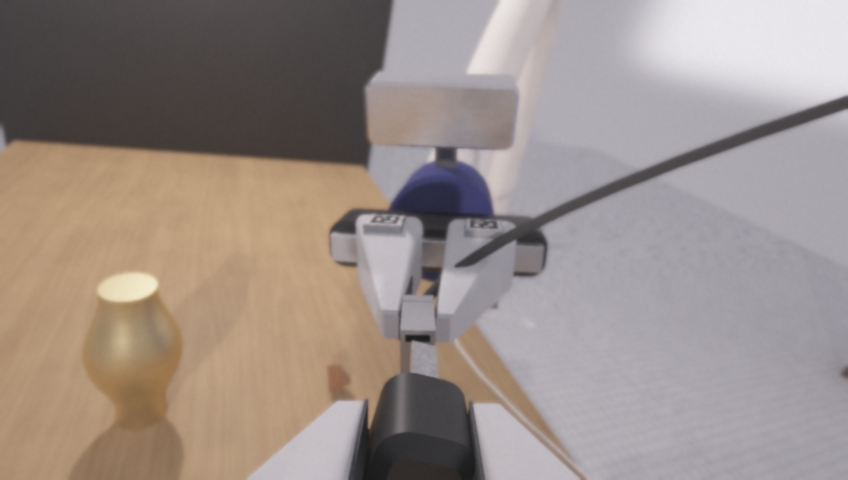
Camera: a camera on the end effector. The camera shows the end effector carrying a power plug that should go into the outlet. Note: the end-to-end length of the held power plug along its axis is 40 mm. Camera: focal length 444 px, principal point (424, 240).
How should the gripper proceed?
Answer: Turn the power plug 15 deg anticlockwise, as seen from its tail end. Move the power plug 6.1 mm away from the viewer. Then guide it straight in.
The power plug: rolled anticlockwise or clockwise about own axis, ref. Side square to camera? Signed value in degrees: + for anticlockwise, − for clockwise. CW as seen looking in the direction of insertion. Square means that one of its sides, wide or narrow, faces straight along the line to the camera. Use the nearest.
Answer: -16
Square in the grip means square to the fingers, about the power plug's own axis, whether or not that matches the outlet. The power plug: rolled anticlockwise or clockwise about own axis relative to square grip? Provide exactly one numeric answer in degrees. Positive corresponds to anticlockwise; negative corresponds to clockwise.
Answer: -15
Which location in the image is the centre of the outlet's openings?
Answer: (417, 357)
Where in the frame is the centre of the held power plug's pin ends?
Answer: (416, 365)
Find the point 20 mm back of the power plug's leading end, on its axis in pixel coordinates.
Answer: (416, 419)
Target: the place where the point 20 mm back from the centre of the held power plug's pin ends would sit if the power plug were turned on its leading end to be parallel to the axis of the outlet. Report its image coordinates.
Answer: (415, 419)
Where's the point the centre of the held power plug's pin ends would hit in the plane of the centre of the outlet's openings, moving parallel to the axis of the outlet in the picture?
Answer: (416, 339)
